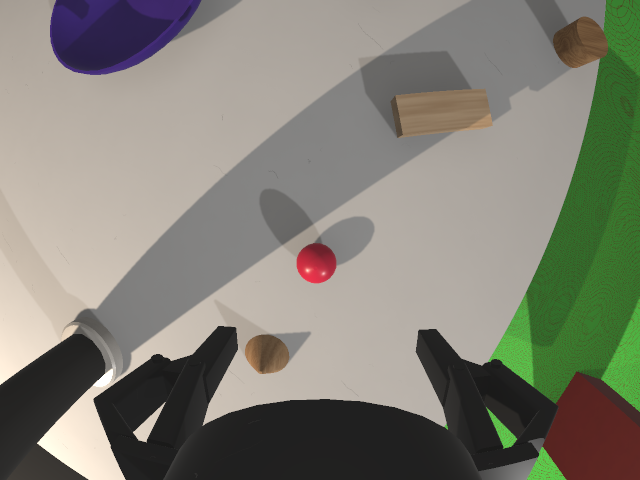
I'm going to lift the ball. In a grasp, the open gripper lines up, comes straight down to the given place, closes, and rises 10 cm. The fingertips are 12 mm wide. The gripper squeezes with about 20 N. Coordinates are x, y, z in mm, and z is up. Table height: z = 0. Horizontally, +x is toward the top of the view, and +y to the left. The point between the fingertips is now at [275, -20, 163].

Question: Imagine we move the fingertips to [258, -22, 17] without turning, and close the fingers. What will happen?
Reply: A finger catches its edge, and pushes it aside.

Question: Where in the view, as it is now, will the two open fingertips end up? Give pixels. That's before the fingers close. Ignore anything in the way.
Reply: [283, 281] and [375, 282]

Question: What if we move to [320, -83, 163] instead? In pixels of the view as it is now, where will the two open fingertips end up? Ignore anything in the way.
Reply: [380, 242] and [545, 244]

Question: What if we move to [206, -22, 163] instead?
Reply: [254, 446] and [404, 447]

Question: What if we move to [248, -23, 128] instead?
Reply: [261, 352] and [402, 353]

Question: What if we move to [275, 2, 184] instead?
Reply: [174, 355] and [373, 366]
